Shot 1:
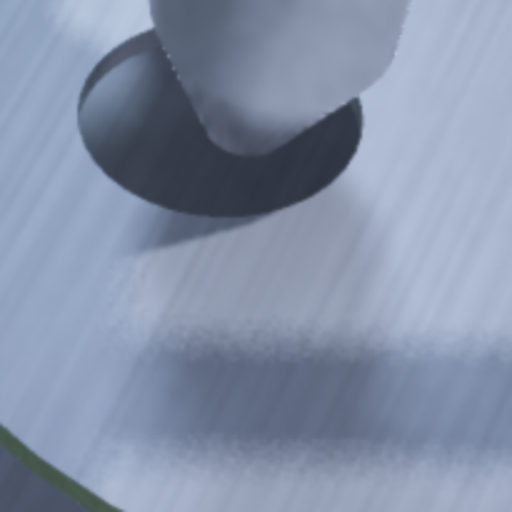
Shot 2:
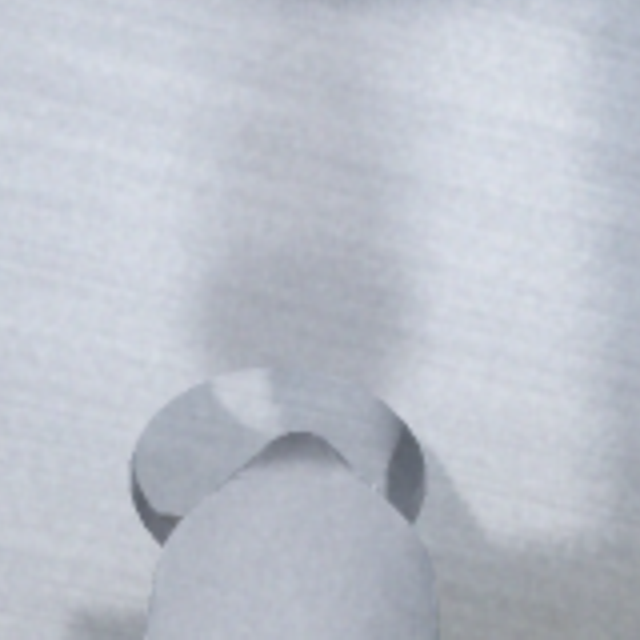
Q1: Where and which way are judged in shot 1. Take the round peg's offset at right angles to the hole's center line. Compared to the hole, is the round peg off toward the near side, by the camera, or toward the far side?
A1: Toward the near side, 2.2 mm.
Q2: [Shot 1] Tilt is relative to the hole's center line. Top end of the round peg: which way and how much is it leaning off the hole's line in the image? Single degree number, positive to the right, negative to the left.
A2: 8°
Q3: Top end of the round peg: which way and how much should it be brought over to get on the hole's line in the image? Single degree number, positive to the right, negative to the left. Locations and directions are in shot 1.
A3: -8°
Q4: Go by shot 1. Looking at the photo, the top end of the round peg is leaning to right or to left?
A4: right
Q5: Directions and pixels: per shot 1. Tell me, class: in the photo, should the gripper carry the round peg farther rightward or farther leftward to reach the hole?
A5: It should carry it farther leftward.
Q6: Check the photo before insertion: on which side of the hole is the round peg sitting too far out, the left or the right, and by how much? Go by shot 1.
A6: The right, 2.6 mm
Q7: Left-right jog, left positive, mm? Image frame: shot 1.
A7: 2.6 mm
